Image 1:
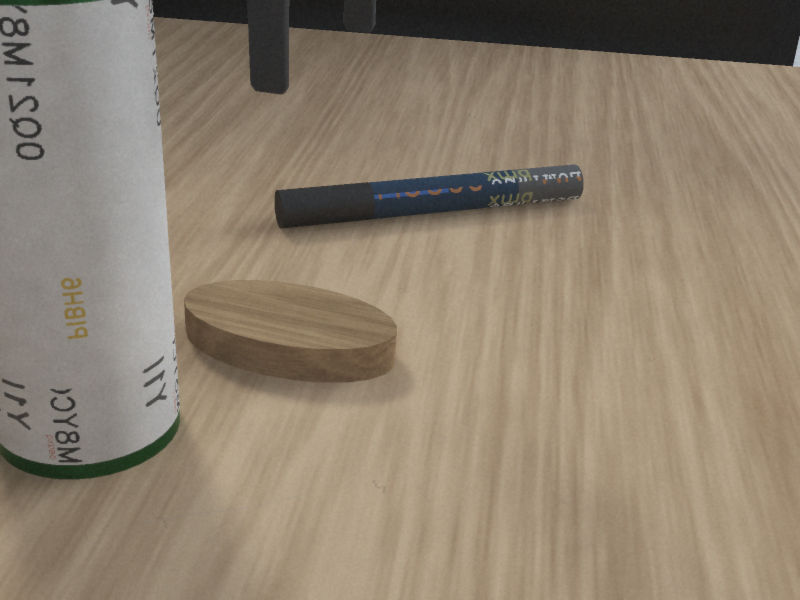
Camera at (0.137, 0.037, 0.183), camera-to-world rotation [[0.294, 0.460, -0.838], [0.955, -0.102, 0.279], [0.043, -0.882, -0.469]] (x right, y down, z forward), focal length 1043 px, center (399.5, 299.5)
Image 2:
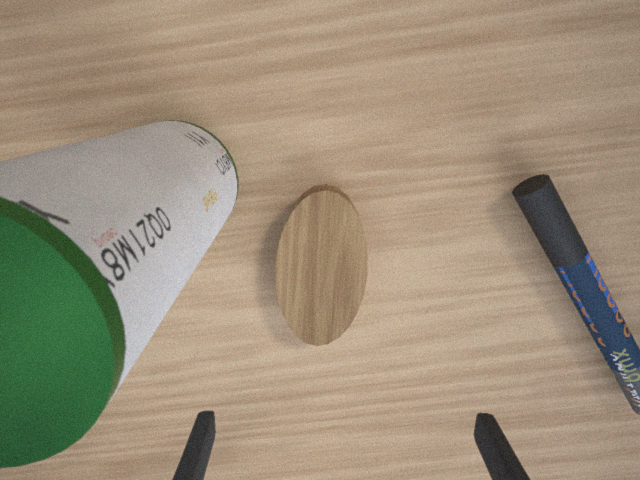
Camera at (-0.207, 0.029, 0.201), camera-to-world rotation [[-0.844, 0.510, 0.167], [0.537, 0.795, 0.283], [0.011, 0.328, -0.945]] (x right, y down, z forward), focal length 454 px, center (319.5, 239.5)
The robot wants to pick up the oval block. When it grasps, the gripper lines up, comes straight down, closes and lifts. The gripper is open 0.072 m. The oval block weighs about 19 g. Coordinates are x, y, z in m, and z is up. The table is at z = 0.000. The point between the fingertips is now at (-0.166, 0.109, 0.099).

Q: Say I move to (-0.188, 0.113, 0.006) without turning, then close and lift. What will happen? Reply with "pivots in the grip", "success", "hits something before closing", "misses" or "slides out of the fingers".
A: hits something before closing

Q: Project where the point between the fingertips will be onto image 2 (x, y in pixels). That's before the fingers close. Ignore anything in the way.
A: (377, 268)

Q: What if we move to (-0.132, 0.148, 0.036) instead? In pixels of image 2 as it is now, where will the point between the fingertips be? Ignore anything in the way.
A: (316, 417)

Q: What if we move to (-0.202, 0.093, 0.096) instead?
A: (432, 312)
